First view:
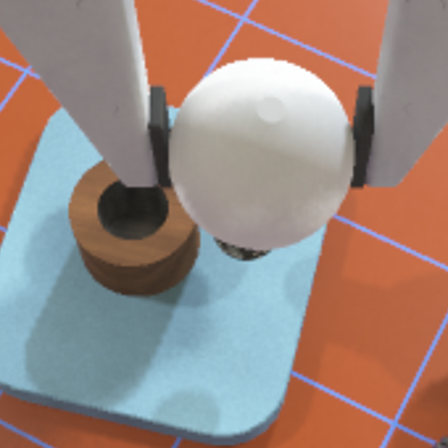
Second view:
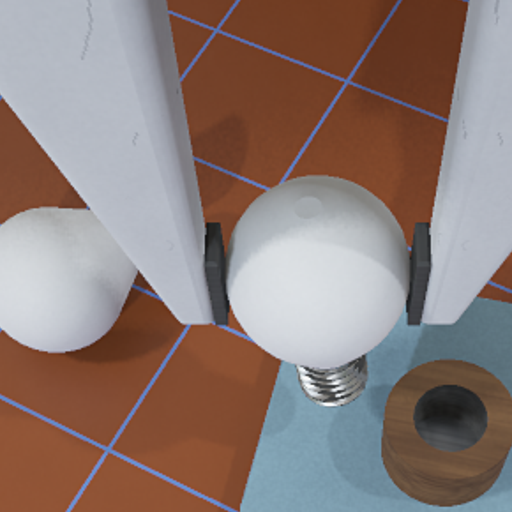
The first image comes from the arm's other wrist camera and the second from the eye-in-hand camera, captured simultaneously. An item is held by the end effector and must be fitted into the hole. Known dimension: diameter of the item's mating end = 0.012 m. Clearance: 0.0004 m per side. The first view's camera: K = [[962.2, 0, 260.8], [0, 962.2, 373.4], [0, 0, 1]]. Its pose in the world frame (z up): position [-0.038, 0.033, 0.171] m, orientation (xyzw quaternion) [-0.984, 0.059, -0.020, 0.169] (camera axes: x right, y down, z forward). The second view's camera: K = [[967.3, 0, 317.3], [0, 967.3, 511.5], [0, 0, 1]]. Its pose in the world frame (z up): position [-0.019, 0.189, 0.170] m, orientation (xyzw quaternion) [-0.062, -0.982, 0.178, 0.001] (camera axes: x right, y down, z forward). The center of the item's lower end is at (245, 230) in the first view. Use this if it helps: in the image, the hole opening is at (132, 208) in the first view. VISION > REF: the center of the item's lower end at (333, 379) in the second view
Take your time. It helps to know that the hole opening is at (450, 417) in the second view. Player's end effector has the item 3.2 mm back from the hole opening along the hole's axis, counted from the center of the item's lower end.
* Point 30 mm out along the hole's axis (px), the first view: (111, 107)
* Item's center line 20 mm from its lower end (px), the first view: (256, 179)
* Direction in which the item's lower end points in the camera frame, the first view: [-0.10, 0.24, 0.96]
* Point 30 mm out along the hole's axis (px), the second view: (473, 324)
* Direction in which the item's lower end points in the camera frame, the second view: [0.10, 0.43, 0.90]
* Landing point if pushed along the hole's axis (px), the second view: (333, 388)
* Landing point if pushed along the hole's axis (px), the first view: (245, 239)
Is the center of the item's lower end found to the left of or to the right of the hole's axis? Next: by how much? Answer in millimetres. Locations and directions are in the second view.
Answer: 20.5 mm left
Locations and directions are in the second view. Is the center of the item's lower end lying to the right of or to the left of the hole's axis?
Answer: Left
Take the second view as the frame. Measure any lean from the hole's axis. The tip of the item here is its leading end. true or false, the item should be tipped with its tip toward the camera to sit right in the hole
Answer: false
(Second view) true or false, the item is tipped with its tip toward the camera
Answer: true
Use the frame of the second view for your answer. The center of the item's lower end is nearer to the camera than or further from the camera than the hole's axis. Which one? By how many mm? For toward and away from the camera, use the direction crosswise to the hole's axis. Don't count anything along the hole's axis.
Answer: 3.3 mm further
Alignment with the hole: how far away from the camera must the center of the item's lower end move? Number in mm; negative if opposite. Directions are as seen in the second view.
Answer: -3.3
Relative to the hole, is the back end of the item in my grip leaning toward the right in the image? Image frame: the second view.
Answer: No
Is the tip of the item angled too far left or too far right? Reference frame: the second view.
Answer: Too far right
